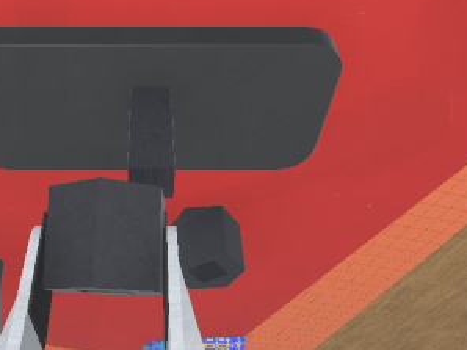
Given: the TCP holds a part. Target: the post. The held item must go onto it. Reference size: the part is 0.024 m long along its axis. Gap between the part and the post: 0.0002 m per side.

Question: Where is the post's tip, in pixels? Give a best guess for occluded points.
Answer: (151, 183)

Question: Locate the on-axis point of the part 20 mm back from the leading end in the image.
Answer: (106, 273)

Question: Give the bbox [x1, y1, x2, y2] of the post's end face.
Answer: [127, 167, 174, 198]

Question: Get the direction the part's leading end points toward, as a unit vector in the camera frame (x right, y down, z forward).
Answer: [0.03, -0.98, 0.21]

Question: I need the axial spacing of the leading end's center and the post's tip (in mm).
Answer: 10.2 mm

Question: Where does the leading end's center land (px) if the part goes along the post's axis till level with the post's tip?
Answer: (111, 164)

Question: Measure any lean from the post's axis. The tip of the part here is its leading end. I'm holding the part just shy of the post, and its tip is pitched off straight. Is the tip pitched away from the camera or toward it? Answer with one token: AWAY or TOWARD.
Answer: TOWARD

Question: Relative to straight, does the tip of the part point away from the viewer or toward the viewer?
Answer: toward

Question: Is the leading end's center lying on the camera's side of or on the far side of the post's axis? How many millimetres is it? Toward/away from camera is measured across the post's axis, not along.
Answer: Camera's side, 7.3 mm

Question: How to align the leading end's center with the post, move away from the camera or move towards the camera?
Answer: Away

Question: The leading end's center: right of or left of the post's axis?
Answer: Left

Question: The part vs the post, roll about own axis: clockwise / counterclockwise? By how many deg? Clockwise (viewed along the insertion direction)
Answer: Counterclockwise, 4.1°

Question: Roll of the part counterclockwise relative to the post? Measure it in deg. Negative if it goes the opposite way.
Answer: +4.1
